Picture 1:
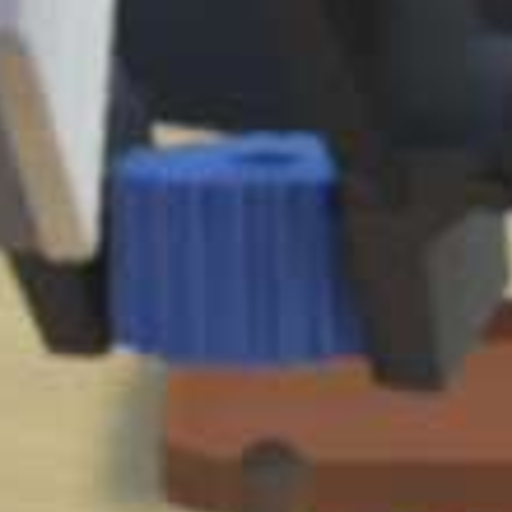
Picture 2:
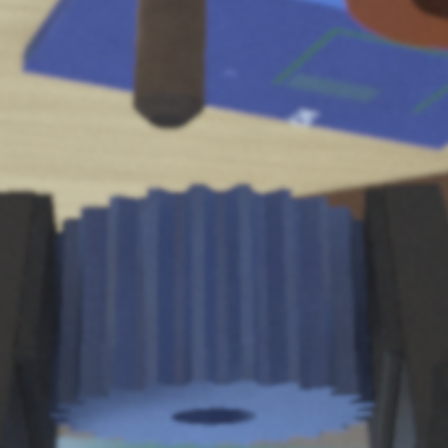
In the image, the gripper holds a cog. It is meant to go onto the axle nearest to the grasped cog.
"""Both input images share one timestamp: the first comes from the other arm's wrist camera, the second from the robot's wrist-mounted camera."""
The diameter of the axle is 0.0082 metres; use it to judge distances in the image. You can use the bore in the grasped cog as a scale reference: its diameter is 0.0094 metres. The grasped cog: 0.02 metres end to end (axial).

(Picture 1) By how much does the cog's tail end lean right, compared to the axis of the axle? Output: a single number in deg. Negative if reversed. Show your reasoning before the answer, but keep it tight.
Leading end at (266, 332)
20 mm back along its center line: (261, 161)
If it were straight, that would be at (265, 162)
The difference has a component of 4.2 px left
At about 8.78 px/mm, that's 4.2 / 8.78 = 0.5 mm
Its tail end leans asin(0.5 / 20) = 1° that way, so its leading end points right
Final answer: -1

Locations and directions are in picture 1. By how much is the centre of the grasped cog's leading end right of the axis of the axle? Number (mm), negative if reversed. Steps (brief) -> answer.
Leading end at (266, 332), axle at (271, 444)
Gap along the axis ≈ 10.7 mm
Pushed straight on, it lands at (266, 421)
Its miss has a component of 4.2 px left
Scale that way ≈ 8.68 px/mm
Offset = 4.2 / 8.68 = 0.5 mm
Final answer: -0.5

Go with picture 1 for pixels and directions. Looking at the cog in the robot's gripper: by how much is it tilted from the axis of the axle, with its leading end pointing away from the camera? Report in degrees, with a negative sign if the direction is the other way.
-1

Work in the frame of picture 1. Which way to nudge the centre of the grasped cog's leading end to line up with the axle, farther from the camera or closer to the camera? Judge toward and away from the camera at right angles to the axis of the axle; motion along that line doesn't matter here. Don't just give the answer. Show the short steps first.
Picture 1: leading end at (266, 332), axle at (271, 444)
Picture 2: leading end at (211, 237), axle at (168, 122)
Let g be the gap along the axis, d the offset away from picture 1's camera, and s the offset to the right in picture 1
s ≈ -0.5 mm
In picture 1 it looks 12.9 mm out along the axis: 0.96 g + 0.27 d = 12.9
In picture 2 it looks 5.4 mm across the axis (right is positive): 0.52 d - 0.85 s = 5.4
Solving: g = 10.7 mm, d = 9.6 mm
Final answer: closer
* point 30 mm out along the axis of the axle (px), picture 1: (269, 184)
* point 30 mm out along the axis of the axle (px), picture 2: (159, 389)
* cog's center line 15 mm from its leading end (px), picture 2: (213, 367)
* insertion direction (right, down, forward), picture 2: [0.01, -0.91, 0.42]
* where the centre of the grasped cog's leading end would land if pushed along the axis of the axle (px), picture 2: (213, 150)
